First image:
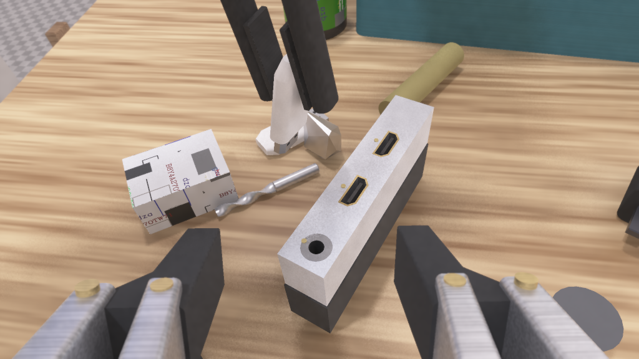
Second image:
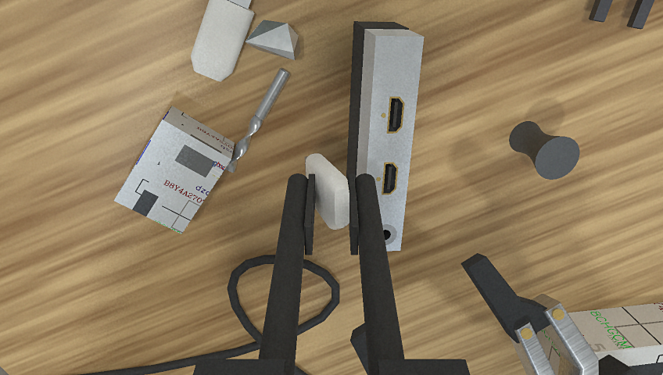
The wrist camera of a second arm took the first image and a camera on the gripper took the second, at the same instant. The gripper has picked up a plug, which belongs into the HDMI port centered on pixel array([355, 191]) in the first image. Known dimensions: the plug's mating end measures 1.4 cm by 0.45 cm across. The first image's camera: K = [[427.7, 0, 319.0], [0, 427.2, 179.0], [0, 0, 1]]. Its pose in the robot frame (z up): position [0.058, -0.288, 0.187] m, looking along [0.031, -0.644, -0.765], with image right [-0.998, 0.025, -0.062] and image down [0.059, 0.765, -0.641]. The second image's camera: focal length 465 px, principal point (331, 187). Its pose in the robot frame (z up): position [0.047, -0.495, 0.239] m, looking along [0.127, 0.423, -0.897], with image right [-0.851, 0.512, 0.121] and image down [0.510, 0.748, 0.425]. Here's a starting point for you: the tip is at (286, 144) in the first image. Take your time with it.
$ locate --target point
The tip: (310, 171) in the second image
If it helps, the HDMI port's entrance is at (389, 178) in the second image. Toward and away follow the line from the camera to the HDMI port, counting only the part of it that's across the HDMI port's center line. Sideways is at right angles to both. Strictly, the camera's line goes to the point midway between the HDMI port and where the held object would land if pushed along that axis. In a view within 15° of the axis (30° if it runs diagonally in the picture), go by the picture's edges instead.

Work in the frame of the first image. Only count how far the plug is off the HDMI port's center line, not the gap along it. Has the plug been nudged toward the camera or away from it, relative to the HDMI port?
Away from it
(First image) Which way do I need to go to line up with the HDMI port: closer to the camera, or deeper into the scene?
Closer to the camera.
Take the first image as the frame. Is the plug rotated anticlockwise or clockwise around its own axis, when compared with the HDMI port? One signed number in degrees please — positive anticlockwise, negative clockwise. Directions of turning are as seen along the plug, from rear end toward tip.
2
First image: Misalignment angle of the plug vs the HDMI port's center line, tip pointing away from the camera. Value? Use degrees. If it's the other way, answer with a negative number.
0
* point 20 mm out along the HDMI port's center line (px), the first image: (355, 157)
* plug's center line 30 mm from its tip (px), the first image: (293, 88)
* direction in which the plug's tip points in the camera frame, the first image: [-0.14, 0.65, 0.75]
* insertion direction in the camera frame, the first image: [0.06, 0.64, 0.76]
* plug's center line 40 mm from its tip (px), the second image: (337, 202)
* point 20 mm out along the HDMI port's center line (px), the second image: (401, 198)
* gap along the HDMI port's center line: 3.9 mm
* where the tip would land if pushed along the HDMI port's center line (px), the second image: (309, 168)
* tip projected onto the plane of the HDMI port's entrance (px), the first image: (287, 150)
